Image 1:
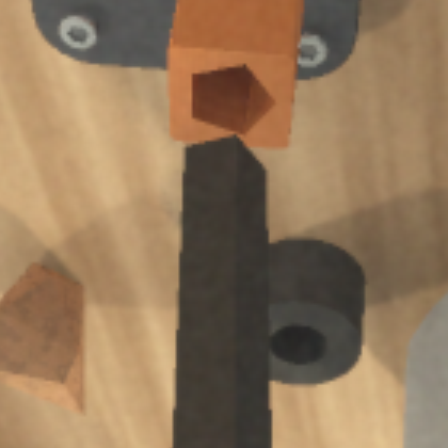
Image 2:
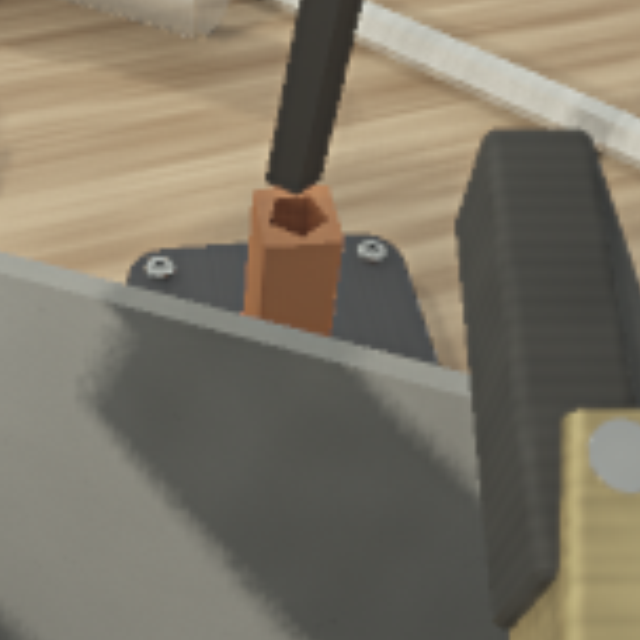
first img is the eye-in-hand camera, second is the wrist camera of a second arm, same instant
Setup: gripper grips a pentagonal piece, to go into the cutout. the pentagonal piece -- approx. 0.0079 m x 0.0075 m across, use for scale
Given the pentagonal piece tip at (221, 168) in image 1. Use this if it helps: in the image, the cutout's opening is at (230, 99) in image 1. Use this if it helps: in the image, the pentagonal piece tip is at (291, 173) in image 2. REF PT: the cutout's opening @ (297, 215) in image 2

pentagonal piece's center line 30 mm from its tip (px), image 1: (217, 417)
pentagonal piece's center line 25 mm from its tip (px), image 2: (320, 35)
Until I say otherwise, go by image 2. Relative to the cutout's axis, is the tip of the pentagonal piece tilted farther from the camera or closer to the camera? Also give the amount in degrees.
farther, 4 deg
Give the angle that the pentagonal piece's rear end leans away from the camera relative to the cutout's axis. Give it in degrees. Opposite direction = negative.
-4
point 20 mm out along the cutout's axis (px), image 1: (207, 253)
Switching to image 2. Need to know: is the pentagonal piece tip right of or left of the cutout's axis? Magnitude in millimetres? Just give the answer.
left, 1.4 mm
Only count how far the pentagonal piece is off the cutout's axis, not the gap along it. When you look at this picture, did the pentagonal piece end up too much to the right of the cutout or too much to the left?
left
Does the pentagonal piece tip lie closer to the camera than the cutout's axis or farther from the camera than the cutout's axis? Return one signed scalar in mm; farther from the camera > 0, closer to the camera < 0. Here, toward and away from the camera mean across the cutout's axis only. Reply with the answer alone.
-0.3
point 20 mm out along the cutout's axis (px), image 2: (309, 104)
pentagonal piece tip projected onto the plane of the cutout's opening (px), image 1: (229, 111)
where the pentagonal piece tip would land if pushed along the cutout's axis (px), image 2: (287, 215)
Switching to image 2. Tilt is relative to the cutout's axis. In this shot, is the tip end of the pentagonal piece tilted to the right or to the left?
It's tilted to the left.
